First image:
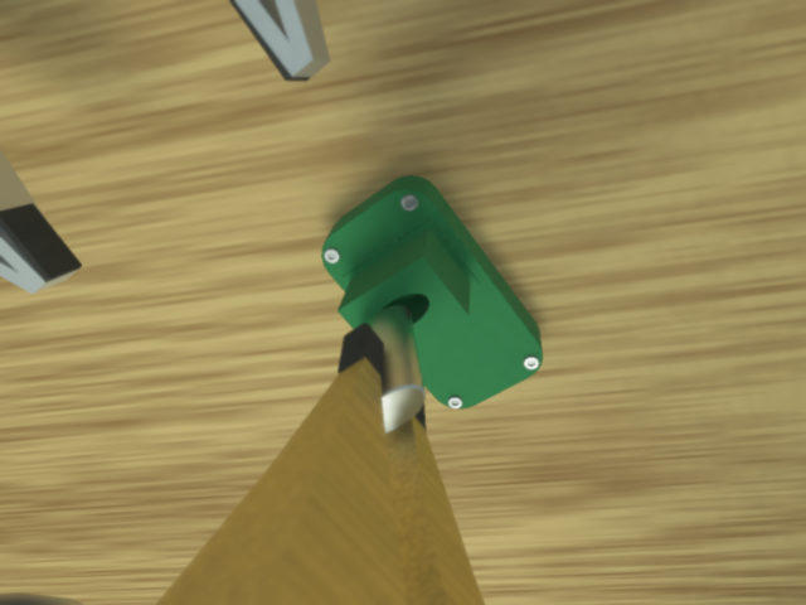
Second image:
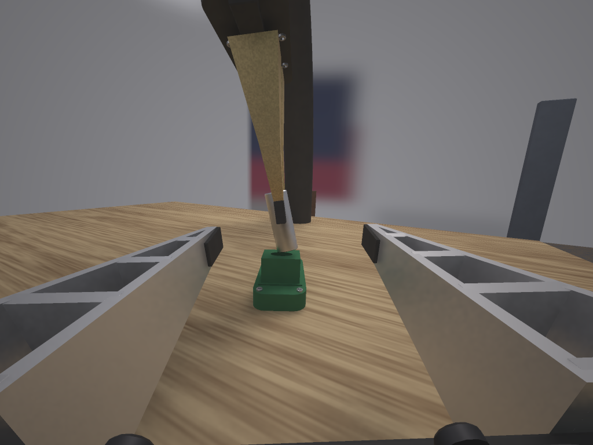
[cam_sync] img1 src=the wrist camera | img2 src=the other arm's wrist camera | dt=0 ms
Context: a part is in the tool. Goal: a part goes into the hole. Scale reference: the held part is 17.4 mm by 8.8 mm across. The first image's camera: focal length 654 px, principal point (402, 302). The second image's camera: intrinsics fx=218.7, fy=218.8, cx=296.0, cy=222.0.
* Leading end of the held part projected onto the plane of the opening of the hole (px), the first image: (385, 318)
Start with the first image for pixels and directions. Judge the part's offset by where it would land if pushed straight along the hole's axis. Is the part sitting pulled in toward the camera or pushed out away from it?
Pushed out away from the camera, 3.1 mm.
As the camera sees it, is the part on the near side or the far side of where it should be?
the far side
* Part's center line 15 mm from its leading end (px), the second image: (284, 232)
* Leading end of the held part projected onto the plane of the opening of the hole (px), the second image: (287, 254)
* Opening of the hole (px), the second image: (281, 254)
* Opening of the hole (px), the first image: (402, 313)
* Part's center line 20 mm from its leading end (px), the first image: (386, 355)
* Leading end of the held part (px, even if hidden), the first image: (383, 325)
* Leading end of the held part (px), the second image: (287, 250)
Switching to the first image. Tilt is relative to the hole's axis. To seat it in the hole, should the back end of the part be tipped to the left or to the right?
left
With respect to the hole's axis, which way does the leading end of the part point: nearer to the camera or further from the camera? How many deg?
10° further
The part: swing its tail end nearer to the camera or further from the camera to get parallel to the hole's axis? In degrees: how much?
10° further
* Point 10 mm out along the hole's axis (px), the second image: (281, 242)
